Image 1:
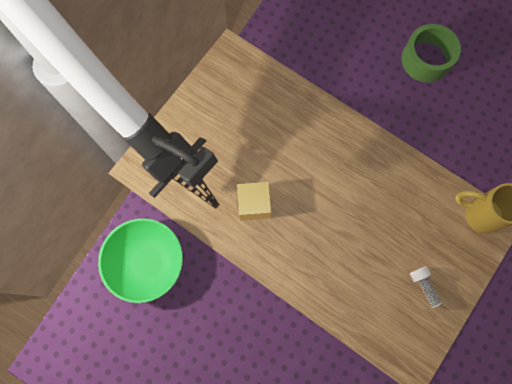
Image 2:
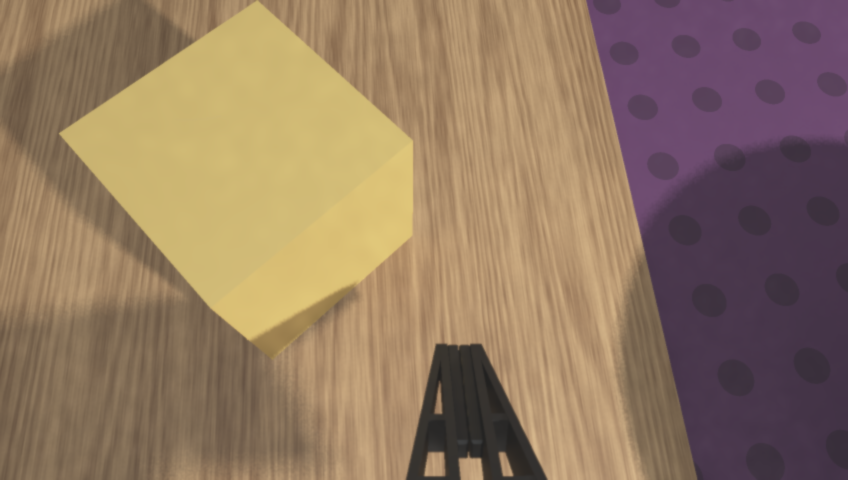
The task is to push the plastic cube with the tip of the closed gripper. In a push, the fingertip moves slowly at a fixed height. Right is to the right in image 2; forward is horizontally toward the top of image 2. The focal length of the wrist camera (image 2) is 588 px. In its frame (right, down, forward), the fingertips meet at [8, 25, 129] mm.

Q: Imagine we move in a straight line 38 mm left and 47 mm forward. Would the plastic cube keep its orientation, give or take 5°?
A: No
